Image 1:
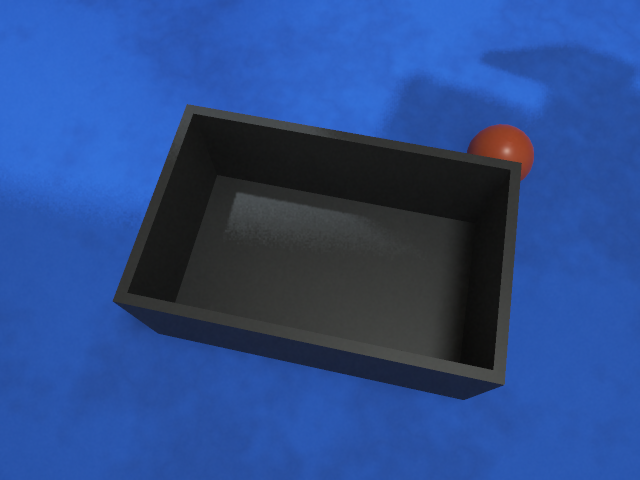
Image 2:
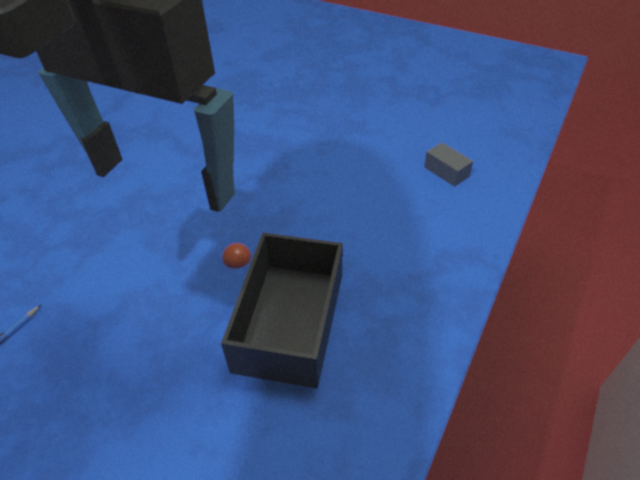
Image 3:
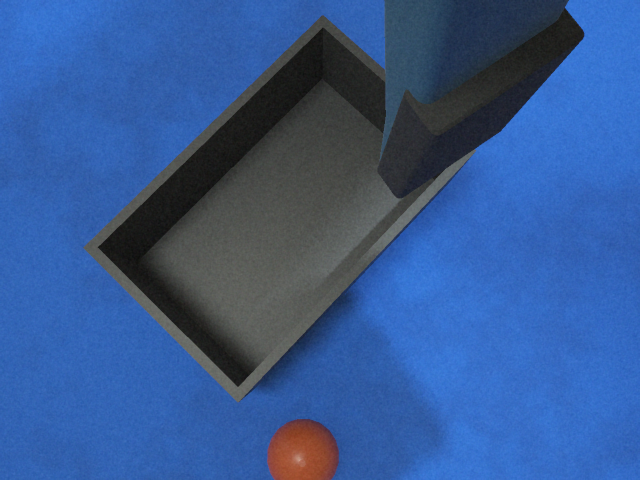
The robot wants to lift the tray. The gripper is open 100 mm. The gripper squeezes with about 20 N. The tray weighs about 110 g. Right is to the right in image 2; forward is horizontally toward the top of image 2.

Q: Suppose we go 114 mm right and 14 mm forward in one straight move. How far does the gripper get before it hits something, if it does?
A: All the way
